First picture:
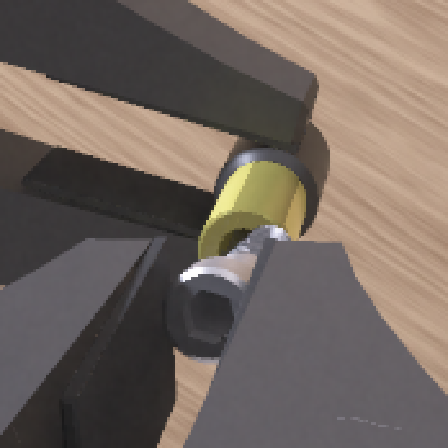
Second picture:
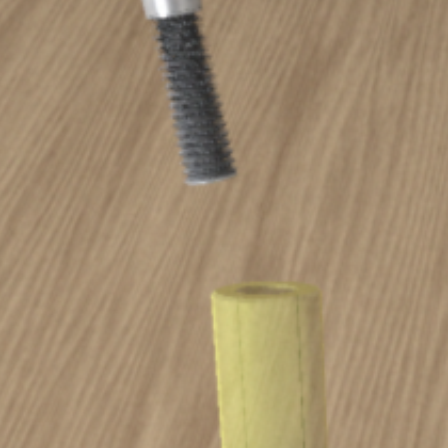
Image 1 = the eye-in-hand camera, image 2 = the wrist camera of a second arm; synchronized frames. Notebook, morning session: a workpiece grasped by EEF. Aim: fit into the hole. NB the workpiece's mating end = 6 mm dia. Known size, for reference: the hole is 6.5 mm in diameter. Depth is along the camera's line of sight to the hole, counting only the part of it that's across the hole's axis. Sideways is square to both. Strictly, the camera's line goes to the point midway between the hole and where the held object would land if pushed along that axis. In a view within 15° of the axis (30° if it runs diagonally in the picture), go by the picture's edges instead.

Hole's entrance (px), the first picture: [244, 253]
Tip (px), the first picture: [269, 249]
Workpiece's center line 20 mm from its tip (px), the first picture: [237, 285]
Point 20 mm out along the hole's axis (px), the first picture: [219, 314]
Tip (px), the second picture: [212, 179]
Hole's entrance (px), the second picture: [266, 289]
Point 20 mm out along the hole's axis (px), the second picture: [256, 94]
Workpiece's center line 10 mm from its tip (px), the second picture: [190, 82]
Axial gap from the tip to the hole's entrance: 11 mm
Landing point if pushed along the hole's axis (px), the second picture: [219, 284]
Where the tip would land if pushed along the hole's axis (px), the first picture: [280, 218]

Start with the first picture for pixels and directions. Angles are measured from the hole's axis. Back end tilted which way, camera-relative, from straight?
Toward the camera.

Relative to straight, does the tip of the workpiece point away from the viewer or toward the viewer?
away

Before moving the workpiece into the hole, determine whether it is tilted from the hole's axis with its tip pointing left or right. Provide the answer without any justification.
Right

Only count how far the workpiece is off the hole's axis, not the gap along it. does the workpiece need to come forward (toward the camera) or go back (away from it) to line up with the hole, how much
back, 6 mm
